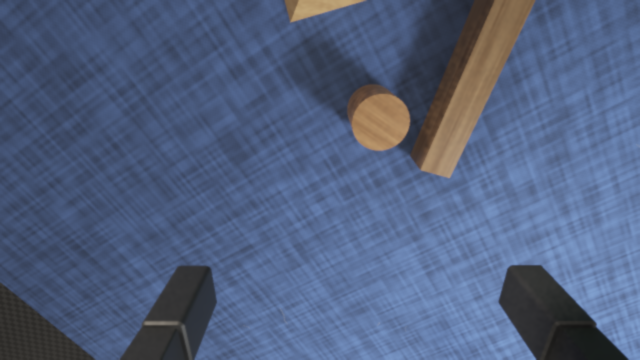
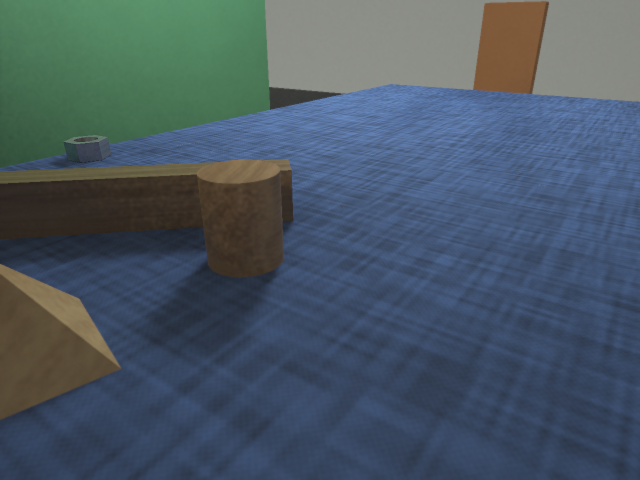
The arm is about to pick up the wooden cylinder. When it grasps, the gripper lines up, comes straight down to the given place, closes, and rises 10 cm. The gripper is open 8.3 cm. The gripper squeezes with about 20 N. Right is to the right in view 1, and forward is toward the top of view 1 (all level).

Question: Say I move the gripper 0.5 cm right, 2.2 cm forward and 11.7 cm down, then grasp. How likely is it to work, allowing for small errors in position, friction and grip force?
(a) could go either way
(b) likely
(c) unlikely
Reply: b

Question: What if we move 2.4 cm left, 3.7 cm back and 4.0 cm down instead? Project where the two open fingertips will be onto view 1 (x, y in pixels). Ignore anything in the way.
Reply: [199, 286] and [385, 286]
